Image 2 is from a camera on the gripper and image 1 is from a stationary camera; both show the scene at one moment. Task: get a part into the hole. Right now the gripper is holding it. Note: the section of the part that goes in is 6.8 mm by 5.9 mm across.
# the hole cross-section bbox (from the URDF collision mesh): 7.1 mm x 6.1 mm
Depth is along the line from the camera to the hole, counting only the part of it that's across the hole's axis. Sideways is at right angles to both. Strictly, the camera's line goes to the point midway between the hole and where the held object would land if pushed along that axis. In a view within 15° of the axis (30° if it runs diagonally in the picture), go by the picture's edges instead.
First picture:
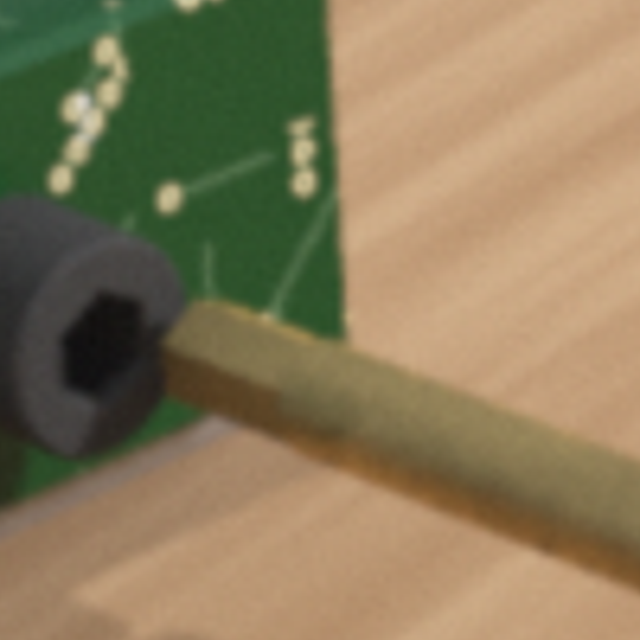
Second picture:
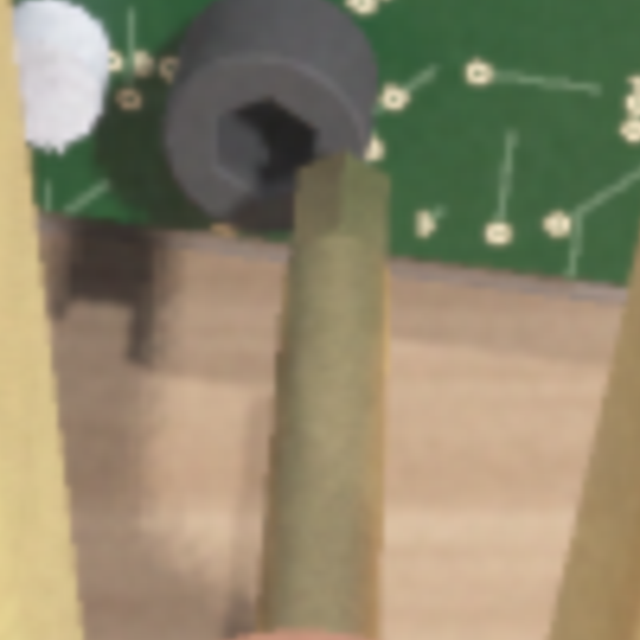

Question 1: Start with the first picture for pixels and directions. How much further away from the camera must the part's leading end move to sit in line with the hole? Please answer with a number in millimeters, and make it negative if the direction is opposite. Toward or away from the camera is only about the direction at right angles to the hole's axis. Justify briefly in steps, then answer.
The first picture: leading end at [195, 349], hole at [105, 350]
The second picture: leading end at [342, 192], hole at [264, 149]
Let g be the gap along the axis, d the offset away from the first picture's camera, and s the offset downward in the first picture
s ≈ -2.2 mm
In the first picture it looks 4.8 mm out along the axis: 0.72 g + 0.7 d = 4.8
In the second picture it looks 5.4 mm across the axis (right is positive): 0.85 d - 0.52 s = 5.4
Solving: g = 1.8 mm, d = 5.0 mm
So: -5.0
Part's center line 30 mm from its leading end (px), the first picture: [583, 503]
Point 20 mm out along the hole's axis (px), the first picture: [343, 457]
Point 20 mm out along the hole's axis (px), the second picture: [231, 329]
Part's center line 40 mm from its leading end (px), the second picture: [319, 594]
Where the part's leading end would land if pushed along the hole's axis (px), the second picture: [344, 177]
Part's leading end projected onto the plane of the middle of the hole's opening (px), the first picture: [174, 340]

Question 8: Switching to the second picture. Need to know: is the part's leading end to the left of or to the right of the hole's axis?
Right
